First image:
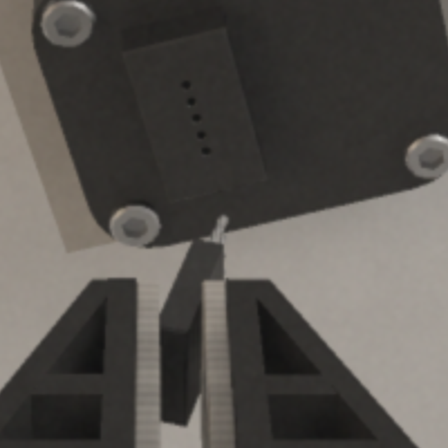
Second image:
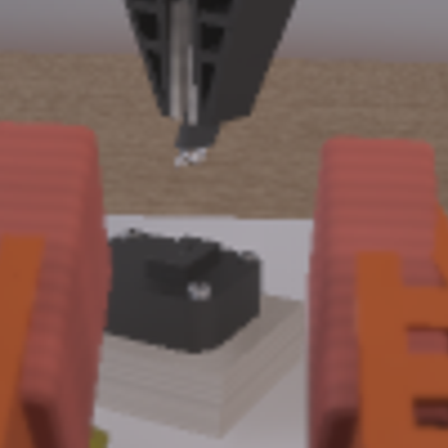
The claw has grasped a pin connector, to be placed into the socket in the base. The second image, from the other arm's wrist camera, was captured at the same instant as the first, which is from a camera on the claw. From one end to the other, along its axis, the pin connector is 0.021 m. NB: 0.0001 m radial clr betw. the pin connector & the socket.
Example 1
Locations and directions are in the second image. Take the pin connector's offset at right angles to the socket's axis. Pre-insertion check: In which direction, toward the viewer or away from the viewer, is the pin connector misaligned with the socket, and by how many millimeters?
Away from the viewer, 3.6 mm
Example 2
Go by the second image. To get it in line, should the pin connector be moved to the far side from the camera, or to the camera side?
To the camera side, 3.6 mm.
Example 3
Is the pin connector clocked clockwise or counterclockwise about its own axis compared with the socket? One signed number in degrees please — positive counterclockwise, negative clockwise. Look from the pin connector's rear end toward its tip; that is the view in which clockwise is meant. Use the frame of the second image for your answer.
-15
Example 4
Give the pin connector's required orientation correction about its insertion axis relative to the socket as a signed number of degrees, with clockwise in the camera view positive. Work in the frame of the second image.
-15°
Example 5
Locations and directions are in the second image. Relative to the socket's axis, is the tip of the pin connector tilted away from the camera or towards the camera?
Away
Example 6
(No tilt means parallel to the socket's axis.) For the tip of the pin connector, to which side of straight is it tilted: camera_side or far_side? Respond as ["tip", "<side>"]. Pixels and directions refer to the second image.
["tip", "far_side"]
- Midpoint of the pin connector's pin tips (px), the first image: [222, 254]
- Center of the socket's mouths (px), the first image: [196, 119]
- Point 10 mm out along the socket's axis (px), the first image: [200, 161]
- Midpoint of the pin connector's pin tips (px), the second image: [188, 164]
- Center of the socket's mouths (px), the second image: [185, 249]
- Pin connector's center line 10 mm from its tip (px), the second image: [198, 134]
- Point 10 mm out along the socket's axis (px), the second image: [185, 217]
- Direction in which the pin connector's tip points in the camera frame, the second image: [-0.32, 0.87, 0.36]
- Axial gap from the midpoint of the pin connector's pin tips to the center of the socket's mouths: 25.0 mm
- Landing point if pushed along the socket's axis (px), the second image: [187, 245]
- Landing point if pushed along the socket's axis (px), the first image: [211, 139]
